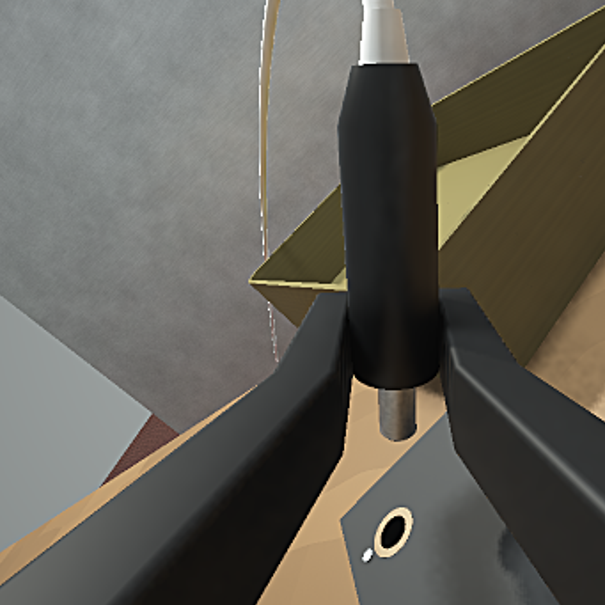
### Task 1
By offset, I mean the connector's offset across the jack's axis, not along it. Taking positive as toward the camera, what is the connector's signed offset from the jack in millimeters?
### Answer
+10.2 mm

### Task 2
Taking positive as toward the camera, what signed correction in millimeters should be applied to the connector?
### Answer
-10.2 mm

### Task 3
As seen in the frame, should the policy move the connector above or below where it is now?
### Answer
Below

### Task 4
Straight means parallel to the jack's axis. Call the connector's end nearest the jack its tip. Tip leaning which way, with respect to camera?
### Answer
Away from the camera.

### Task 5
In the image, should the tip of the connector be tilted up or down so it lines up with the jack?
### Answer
up

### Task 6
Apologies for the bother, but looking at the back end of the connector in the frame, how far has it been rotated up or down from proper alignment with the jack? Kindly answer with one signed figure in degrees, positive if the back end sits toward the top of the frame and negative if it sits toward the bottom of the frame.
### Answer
+35°

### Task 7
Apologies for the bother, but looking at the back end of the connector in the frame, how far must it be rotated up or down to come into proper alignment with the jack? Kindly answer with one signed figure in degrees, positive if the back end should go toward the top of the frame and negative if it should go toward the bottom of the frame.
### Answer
-35°
